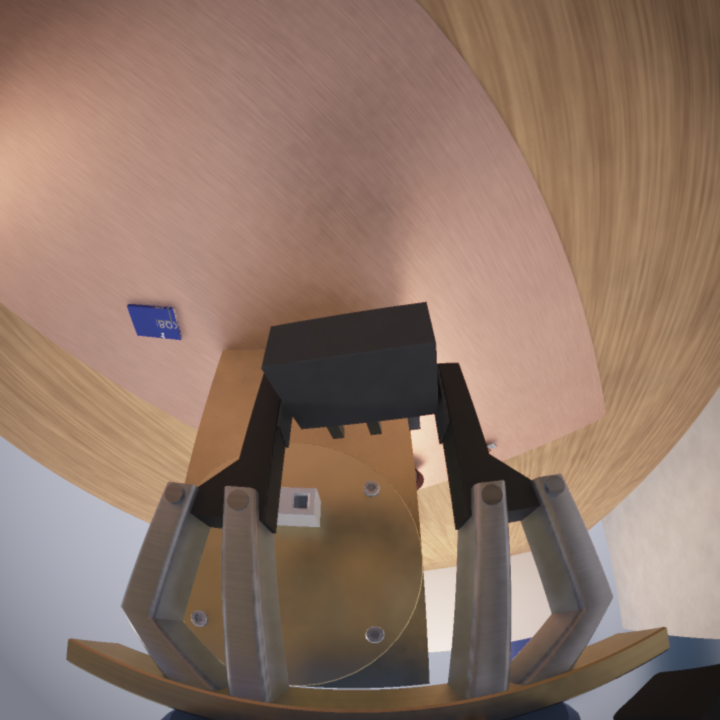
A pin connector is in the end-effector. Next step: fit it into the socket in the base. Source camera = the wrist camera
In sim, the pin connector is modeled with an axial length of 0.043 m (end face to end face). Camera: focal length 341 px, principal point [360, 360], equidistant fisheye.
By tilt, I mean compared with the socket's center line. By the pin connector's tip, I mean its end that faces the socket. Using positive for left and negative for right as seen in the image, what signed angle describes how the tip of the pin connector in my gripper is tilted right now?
-11°

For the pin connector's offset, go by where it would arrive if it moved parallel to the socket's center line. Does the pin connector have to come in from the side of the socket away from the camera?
Yes

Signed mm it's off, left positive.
-41 mm
